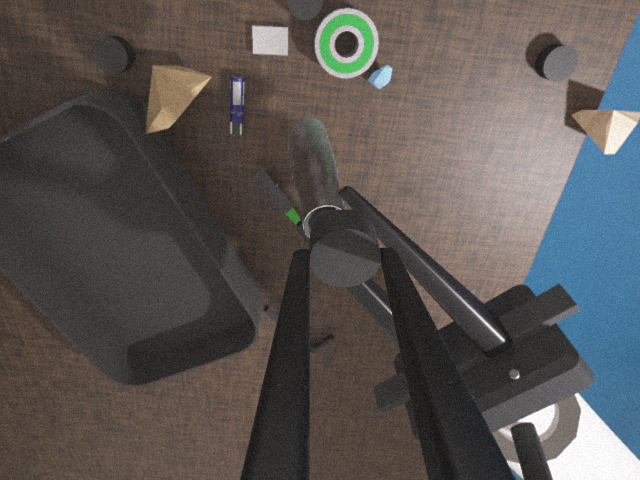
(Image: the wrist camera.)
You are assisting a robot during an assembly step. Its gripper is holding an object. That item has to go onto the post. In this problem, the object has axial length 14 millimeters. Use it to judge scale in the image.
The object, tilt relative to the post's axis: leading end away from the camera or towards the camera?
away
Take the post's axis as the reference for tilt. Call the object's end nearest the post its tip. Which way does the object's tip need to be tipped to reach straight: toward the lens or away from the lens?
Toward the lens, by 5°.
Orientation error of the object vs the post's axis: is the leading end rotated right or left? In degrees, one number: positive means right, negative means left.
+4
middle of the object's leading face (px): (342, 237)
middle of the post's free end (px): (326, 225)
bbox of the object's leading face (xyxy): [309, 208, 375, 264]
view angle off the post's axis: 36°
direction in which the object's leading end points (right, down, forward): [-0.01, -0.53, 0.85]
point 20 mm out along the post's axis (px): (333, 257)
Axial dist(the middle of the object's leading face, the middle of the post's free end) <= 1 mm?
no
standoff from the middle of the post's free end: 11 mm
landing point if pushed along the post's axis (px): (338, 221)
